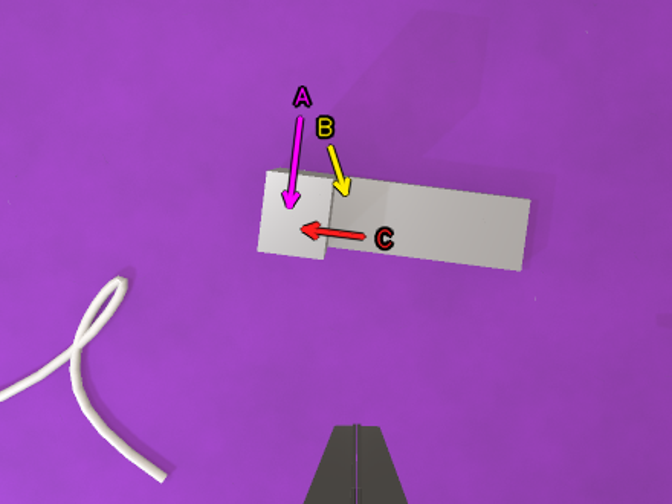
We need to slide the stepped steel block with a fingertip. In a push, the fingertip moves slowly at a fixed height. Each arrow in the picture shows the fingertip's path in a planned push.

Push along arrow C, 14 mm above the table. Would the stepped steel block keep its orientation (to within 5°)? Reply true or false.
false
